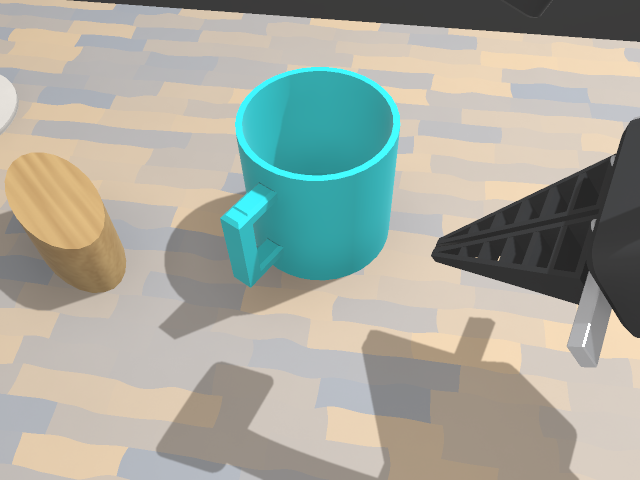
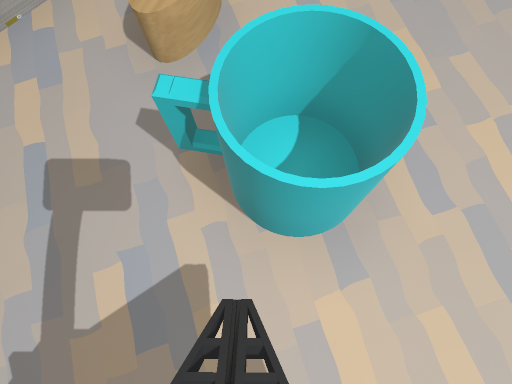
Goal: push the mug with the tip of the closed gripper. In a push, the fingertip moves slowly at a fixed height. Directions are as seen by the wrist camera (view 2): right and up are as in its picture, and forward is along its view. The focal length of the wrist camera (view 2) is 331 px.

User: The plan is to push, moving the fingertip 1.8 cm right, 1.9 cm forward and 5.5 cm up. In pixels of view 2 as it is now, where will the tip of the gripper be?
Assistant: (280, 163)

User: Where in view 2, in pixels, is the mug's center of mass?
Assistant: (290, 143)

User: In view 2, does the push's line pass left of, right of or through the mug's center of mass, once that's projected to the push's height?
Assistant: Through it

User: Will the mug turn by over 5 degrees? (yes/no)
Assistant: no
